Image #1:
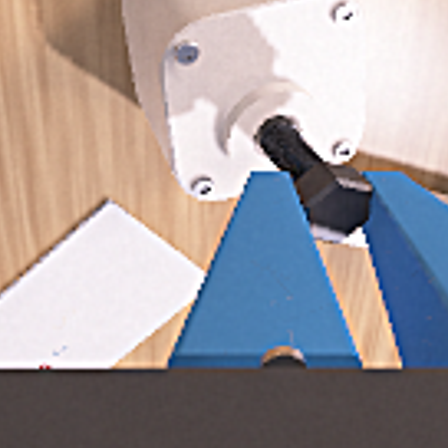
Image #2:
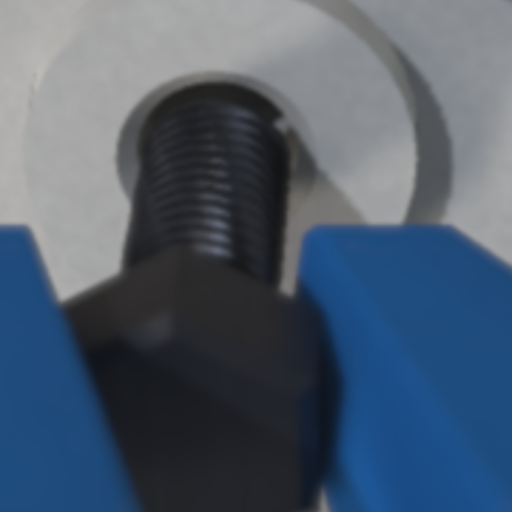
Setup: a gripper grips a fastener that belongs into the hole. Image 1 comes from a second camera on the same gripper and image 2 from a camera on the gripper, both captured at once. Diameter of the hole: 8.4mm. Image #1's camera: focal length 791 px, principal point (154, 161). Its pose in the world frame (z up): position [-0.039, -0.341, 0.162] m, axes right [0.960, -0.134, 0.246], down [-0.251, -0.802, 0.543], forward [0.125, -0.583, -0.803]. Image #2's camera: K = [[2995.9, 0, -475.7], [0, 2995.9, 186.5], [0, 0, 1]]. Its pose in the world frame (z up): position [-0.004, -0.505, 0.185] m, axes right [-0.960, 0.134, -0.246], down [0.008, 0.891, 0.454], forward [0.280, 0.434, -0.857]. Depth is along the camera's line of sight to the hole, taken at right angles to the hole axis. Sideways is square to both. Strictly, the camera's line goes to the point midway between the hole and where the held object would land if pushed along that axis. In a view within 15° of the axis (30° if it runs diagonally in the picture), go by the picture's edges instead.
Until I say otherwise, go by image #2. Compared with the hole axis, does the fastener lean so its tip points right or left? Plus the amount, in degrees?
right, 1°
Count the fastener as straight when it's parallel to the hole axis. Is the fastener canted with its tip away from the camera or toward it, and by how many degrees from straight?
Tip toward the camera, 3°
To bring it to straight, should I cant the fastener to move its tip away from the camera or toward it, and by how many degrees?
Tip away from the camera, 3°
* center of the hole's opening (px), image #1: (277, 136)
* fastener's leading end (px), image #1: (278, 137)
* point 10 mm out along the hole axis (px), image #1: (297, 163)
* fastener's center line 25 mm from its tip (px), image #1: (333, 206)
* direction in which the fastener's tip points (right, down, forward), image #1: [-0.26, -0.50, 0.83]
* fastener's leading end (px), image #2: (215, 161)
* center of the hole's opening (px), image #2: (215, 160)
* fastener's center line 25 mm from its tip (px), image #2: (180, 423)
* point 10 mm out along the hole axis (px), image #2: (206, 248)
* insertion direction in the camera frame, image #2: [0.25, -0.45, 0.86]
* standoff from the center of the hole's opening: 0.3 mm
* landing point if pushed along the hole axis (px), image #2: (216, 158)
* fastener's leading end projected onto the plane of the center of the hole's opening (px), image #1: (277, 137)
